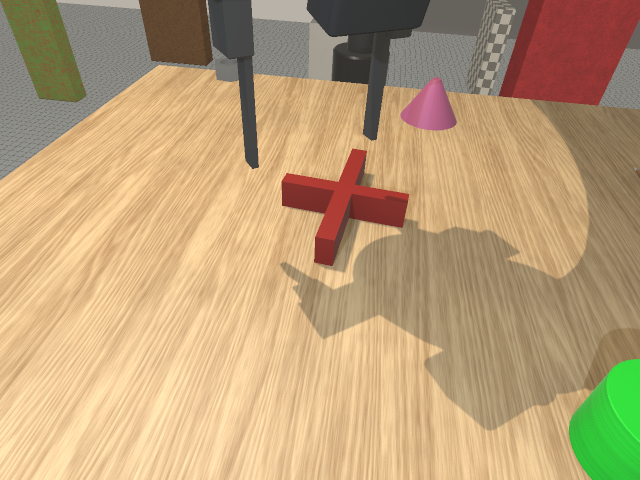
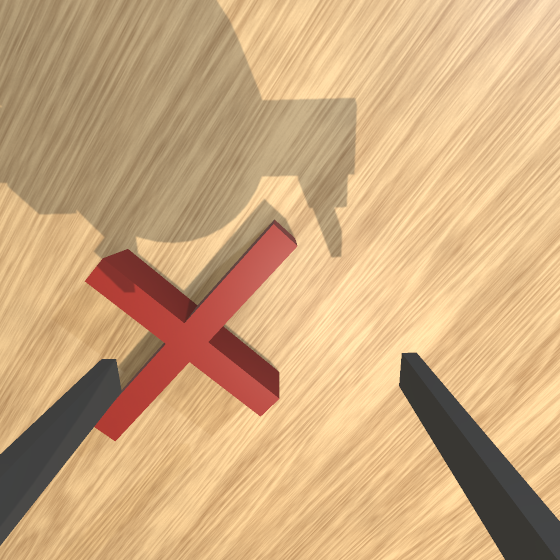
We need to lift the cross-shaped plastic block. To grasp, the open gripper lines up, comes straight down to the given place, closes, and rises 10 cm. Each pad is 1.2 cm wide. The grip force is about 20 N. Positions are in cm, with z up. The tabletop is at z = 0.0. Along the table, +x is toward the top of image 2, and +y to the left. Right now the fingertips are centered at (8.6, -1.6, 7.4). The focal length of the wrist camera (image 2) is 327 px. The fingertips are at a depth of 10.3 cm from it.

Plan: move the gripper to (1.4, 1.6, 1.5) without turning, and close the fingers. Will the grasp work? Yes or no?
No
